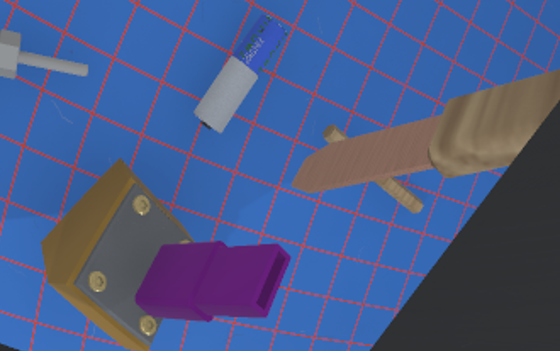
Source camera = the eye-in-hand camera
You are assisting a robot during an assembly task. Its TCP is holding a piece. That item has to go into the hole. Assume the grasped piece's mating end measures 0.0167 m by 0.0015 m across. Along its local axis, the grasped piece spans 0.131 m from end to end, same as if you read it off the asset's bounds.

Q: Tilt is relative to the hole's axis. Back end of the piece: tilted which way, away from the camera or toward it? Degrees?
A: Toward the camera, 1.8°
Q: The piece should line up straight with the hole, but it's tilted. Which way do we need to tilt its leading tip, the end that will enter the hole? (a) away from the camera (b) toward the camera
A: b
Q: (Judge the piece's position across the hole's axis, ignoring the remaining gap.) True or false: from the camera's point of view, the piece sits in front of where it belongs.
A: True
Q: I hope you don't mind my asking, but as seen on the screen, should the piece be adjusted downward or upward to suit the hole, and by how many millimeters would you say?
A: Downward, 28.6 mm
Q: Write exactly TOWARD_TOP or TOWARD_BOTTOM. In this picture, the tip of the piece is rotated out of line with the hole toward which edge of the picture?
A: TOWARD_BOTTOM
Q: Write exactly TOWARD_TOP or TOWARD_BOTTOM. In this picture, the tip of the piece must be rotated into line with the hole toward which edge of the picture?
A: TOWARD_TOP
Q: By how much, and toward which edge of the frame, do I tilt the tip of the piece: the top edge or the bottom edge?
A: 1.8° toward the top edge
